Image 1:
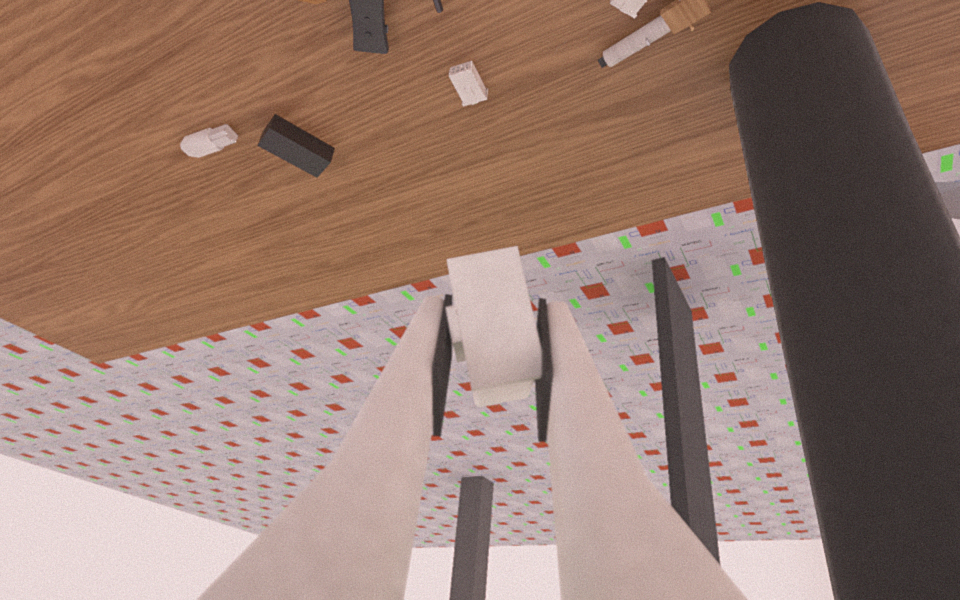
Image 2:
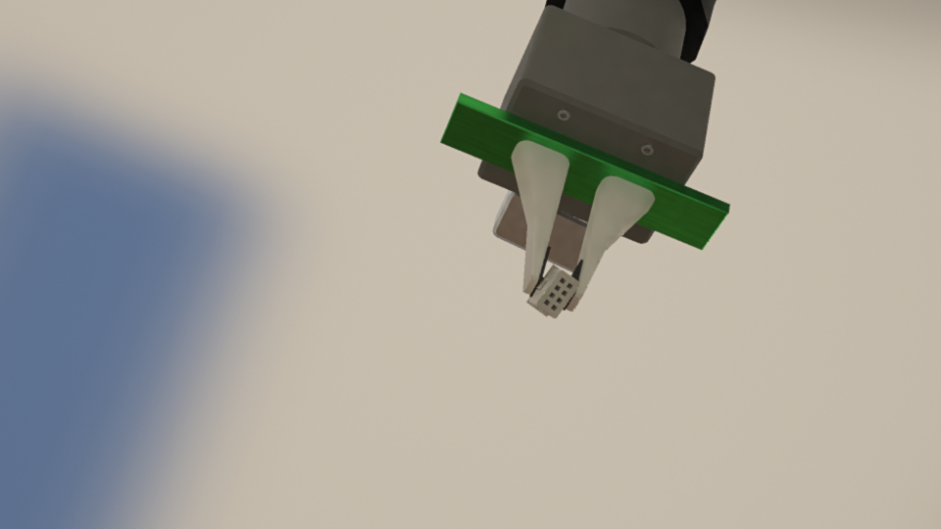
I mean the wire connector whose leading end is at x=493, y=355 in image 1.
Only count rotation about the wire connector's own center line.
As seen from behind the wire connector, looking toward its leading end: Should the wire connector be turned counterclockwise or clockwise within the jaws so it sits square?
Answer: Clockwise
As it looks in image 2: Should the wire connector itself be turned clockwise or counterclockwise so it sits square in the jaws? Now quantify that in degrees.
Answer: Counterclockwise, 14°
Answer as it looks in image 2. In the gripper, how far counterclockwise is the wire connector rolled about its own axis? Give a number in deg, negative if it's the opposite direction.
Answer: -14
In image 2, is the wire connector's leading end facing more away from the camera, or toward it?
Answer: Toward
